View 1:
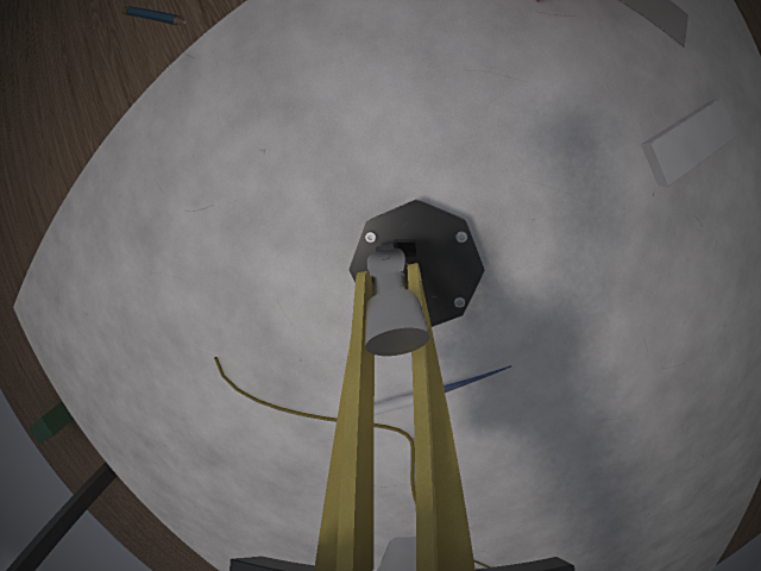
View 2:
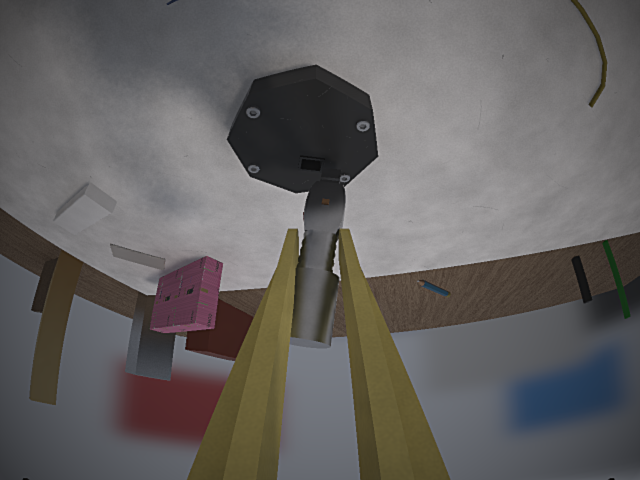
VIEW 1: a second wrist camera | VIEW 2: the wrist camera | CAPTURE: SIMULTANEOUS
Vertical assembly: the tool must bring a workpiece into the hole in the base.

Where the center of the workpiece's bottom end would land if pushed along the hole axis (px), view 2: [331, 167]

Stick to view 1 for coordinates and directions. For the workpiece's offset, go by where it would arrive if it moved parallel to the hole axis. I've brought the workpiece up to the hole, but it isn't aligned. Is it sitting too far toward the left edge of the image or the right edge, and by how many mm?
The left edge, 11.3 mm

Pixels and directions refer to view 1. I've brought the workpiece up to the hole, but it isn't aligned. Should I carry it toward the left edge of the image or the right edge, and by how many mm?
The right edge, 11.3 mm
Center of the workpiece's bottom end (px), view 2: [331, 173]
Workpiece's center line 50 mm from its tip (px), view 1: [390, 288]

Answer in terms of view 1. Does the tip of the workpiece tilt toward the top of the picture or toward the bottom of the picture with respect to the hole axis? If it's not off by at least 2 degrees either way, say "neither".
Up
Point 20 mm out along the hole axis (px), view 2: [310, 194]

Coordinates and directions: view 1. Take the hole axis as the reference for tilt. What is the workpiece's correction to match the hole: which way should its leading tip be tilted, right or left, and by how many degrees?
Right, 9.2 degrees

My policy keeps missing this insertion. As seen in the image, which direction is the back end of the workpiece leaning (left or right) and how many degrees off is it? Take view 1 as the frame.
Right, 9.2 degrees
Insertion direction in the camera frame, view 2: [0.01, -0.88, 0.48]
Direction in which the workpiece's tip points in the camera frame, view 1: [-0.02, -0.42, 0.91]
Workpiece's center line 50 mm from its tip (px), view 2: [318, 248]

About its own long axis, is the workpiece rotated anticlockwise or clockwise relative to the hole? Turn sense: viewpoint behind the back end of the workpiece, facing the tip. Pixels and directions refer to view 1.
Anticlockwise
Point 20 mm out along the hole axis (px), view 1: [403, 256]
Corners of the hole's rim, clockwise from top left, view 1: [396, 242], [415, 242], [415, 256], [396, 256]
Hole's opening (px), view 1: [406, 249]
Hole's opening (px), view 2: [311, 165]
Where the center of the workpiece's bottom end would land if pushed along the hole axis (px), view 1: [386, 249]
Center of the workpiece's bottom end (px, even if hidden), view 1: [385, 250]
